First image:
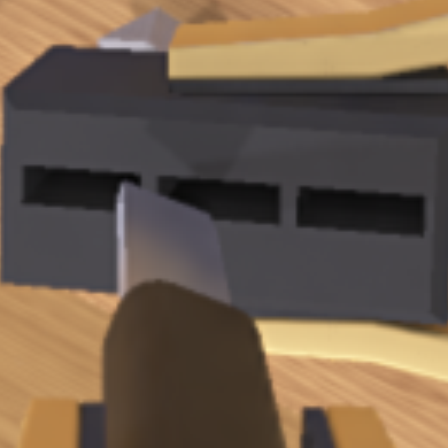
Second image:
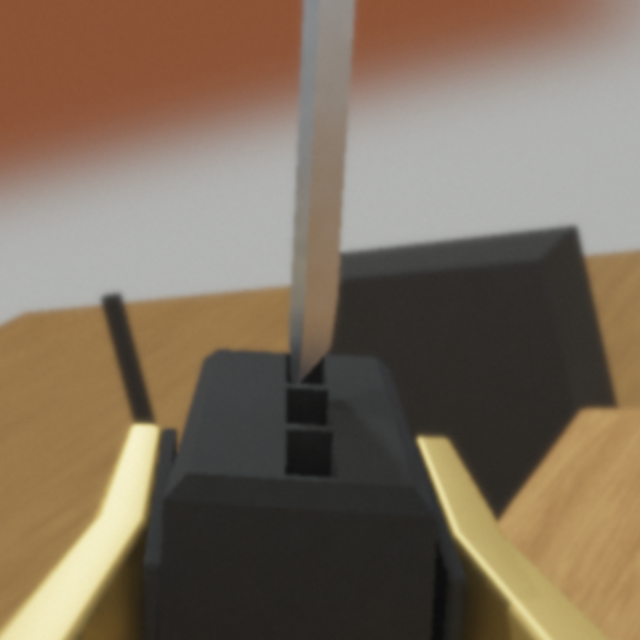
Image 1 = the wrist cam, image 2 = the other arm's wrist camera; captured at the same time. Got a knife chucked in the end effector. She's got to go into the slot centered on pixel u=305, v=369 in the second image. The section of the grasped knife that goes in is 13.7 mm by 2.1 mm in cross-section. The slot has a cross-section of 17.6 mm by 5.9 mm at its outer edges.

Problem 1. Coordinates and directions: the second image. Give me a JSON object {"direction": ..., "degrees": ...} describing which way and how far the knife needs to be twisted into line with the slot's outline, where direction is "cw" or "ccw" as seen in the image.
{"direction": "ccw", "degrees": 20.8}
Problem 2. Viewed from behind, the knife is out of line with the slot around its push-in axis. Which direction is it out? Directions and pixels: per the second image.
Clockwise
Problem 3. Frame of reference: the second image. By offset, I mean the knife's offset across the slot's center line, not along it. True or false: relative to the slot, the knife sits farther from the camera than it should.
False
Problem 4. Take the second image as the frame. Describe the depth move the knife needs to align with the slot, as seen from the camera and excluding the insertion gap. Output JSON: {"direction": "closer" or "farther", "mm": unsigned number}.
{"direction": "farther", "mm": 12.9}
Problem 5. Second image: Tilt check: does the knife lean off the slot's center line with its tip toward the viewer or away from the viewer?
away
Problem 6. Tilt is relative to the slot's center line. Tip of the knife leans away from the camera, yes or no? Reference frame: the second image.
Yes
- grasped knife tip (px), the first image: [165, 201]
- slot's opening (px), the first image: [80, 189]
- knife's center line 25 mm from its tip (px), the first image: [171, 256]
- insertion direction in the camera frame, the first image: [0.25, -0.16, 0.95]
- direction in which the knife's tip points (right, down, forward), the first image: [0.05, -0.16, 0.99]
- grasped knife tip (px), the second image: [311, 364]
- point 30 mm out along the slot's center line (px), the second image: [314, 169]
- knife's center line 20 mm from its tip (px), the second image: [318, 229]
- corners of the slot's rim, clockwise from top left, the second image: [286, 354], [324, 356], [327, 385], [285, 383]
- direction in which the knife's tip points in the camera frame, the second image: [-0.02, 0.95, 0.30]
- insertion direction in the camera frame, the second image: [-0.03, 1.00, 0.09]
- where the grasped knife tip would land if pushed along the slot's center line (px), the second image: [309, 392]
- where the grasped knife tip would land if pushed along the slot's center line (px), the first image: [169, 193]
